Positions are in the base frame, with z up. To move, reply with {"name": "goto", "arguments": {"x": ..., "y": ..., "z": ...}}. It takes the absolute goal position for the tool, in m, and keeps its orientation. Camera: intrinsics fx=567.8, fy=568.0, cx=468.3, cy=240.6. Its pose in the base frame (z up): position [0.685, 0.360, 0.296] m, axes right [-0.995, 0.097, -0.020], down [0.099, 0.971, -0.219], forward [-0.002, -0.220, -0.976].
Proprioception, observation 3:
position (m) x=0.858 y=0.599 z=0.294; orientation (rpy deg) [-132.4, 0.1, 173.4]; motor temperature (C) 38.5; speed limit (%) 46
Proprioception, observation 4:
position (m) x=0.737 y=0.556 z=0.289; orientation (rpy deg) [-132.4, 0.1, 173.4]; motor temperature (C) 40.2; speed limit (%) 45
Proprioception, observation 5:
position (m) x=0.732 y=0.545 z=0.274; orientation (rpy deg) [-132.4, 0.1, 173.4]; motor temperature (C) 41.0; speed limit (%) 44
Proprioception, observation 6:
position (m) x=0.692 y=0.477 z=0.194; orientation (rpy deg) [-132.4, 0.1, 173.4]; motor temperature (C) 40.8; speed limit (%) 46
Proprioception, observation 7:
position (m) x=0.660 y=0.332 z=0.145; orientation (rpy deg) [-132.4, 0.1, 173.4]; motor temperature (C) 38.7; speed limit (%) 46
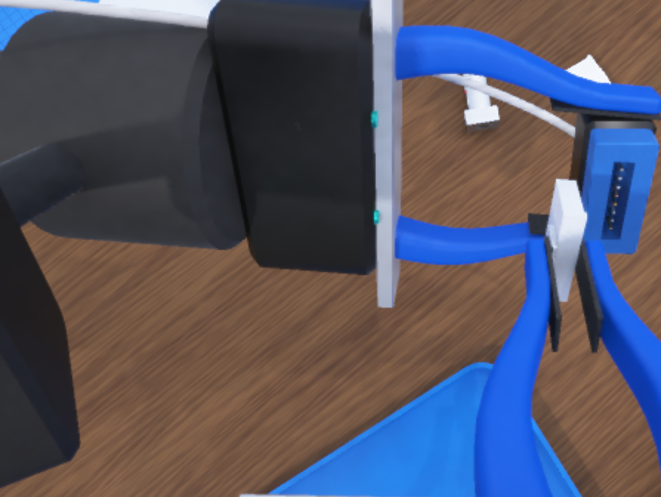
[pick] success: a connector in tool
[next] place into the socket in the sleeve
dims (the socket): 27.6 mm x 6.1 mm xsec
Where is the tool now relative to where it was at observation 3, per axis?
x=-0.198 y=-0.267 z=-0.149
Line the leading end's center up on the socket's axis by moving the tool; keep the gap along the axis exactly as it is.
{"name": "goto", "arguments": {"x": 0.642, "y": 0.332, "z": 0.147}}
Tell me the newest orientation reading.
[-132.4, 0.1, 173.4]
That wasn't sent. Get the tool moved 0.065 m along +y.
{"name": "goto", "arguments": {"x": 0.660, "y": 0.397, "z": 0.145}}
